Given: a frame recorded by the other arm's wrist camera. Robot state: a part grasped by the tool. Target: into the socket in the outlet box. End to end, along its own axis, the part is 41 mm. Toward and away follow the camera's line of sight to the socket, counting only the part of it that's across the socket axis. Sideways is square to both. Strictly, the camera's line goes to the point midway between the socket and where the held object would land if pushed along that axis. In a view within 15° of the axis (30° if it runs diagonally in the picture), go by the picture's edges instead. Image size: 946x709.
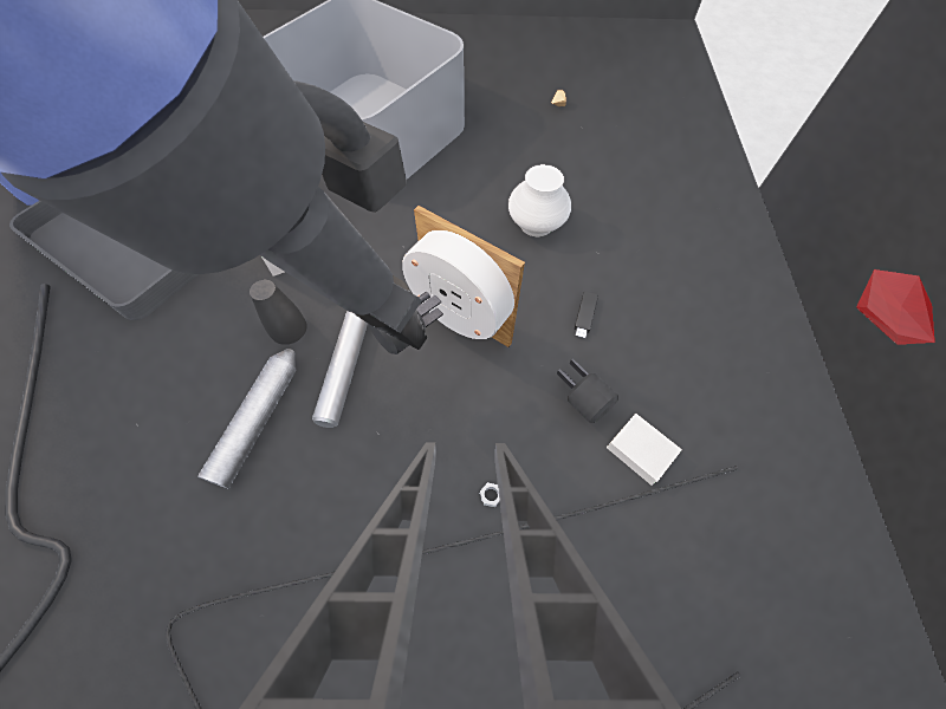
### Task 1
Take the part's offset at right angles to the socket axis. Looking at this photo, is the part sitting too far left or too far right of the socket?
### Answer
It's sitting too far left.
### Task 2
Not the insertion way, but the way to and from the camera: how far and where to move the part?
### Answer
11.6 mm farther from the camera
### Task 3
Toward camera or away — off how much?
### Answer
11.6 mm toward the camera.
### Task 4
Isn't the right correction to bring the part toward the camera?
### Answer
No
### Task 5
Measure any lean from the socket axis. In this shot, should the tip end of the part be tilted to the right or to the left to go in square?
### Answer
It should be tilted to the left.
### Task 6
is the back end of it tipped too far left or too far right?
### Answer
left
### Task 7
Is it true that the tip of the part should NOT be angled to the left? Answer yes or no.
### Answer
no
